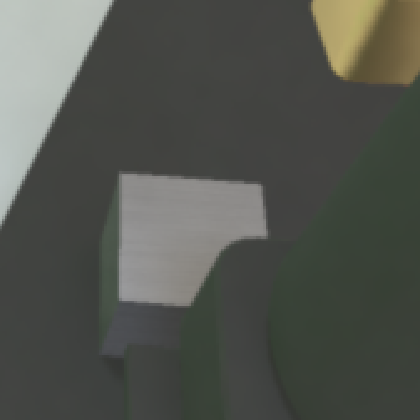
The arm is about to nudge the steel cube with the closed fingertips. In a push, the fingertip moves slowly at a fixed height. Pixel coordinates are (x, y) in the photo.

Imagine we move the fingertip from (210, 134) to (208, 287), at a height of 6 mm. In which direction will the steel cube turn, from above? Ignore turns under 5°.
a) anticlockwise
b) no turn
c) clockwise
c

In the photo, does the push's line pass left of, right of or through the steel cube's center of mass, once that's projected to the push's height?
Right of it
